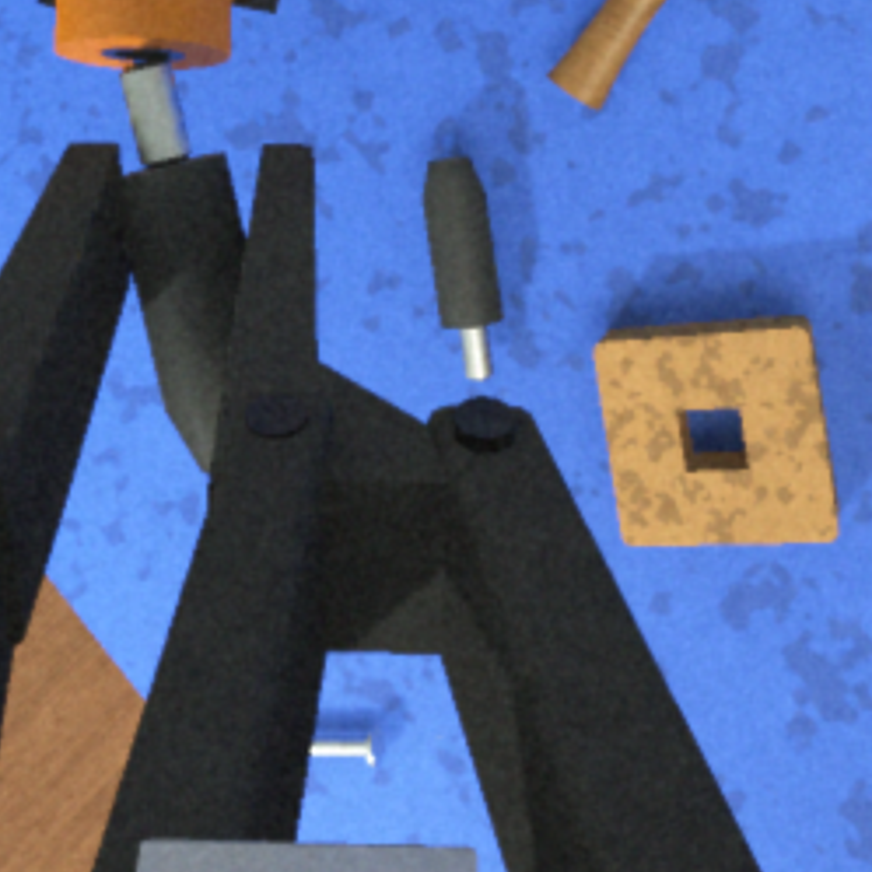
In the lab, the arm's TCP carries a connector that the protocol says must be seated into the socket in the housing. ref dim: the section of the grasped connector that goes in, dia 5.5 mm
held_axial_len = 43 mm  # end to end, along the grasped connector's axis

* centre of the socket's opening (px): (143, 54)
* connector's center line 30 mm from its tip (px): (210, 343)
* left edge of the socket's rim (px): (114, 53)
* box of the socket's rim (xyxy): [114, 49, 171, 59]
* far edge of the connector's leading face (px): (142, 62)
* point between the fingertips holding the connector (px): (194, 214)
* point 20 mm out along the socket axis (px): (135, 249)

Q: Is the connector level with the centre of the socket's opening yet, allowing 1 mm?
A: yes
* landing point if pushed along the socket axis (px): (143, 54)

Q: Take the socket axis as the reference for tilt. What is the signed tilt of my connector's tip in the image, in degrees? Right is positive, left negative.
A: -15°

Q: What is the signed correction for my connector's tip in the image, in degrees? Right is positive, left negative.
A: 15°

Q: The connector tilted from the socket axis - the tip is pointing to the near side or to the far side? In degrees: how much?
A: near side, 9 degrees

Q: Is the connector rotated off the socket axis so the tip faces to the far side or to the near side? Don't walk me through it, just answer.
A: near side
